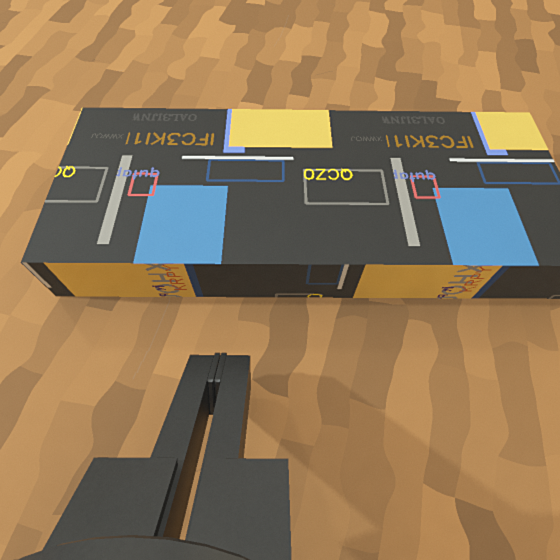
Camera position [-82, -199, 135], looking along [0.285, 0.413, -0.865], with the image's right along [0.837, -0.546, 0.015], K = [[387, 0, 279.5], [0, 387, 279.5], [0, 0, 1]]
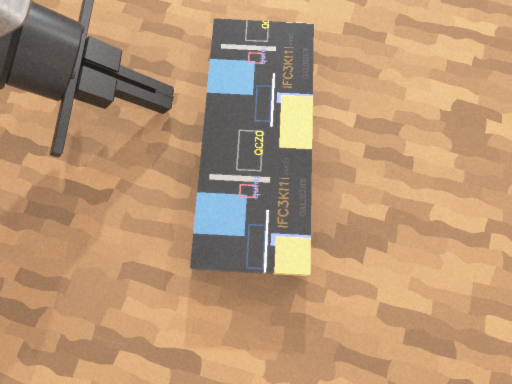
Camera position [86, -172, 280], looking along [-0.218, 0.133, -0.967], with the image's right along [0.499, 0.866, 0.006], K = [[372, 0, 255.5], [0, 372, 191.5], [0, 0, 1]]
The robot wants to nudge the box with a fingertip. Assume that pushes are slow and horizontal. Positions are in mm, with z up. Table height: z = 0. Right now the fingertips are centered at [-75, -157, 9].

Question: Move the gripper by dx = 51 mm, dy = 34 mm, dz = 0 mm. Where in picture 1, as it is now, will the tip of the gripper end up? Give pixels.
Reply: [293, 232]

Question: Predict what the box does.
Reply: It slides along with almost no turn.

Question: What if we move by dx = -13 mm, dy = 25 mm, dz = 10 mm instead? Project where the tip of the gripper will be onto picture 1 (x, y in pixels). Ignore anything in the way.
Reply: [147, 316]

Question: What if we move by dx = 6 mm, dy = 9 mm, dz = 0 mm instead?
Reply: [225, 336]

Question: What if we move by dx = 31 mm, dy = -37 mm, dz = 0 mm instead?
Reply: [364, 412]
